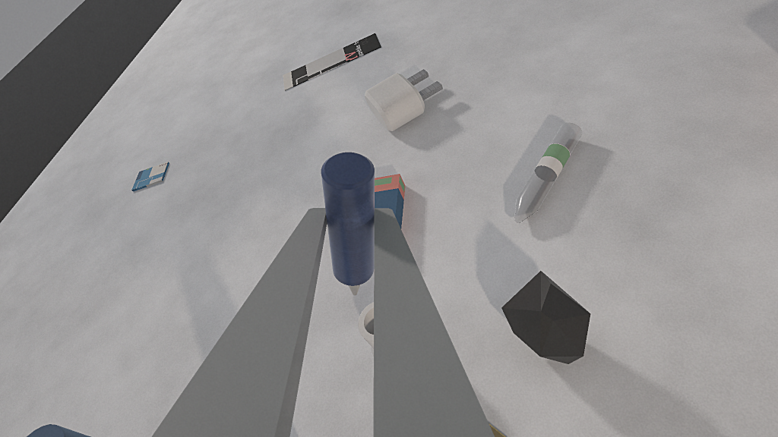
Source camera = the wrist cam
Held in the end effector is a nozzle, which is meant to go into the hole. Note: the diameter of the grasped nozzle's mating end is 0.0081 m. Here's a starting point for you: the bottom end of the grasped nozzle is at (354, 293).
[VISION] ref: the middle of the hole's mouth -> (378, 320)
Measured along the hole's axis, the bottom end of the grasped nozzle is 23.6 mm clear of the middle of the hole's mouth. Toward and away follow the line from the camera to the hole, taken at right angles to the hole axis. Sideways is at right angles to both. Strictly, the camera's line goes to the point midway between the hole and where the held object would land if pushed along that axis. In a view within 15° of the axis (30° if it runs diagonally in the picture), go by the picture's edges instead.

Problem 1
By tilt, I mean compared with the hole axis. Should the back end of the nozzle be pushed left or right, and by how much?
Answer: Left, 17°
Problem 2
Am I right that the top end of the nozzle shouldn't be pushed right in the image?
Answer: Yes
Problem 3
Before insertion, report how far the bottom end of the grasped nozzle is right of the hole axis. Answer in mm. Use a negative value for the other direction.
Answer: -1
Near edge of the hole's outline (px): (387, 330)
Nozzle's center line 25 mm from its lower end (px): (352, 254)
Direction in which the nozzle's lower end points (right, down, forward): [-0.02, 0.65, 0.76]
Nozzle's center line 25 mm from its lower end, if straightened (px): (325, 258)
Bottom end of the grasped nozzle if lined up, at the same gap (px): (356, 292)
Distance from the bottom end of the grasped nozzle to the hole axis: 1 mm
